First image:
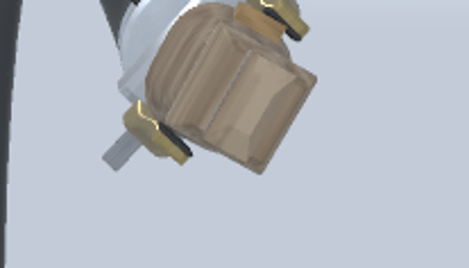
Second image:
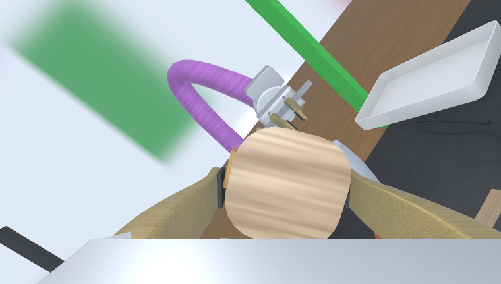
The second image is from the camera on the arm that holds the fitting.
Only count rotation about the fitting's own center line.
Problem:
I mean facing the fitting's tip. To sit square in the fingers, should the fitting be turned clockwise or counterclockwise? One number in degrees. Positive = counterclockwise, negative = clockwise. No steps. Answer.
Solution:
-14
